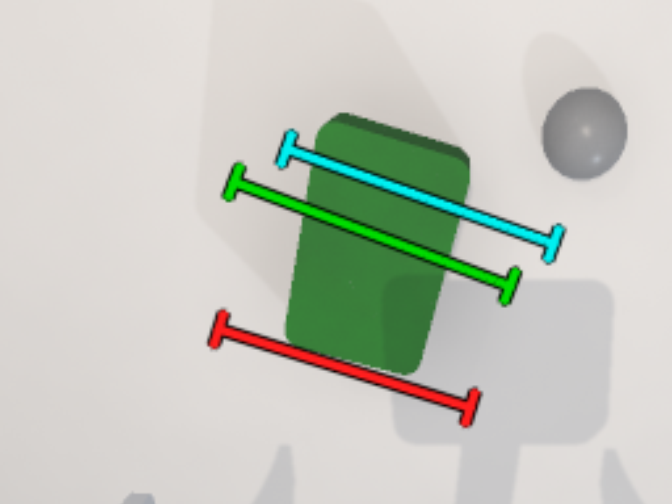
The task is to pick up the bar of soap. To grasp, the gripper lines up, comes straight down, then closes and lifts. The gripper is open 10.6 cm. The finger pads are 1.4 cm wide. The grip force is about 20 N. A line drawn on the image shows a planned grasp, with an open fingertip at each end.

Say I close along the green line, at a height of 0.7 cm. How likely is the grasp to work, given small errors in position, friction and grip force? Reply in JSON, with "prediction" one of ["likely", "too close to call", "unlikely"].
{"prediction": "likely"}
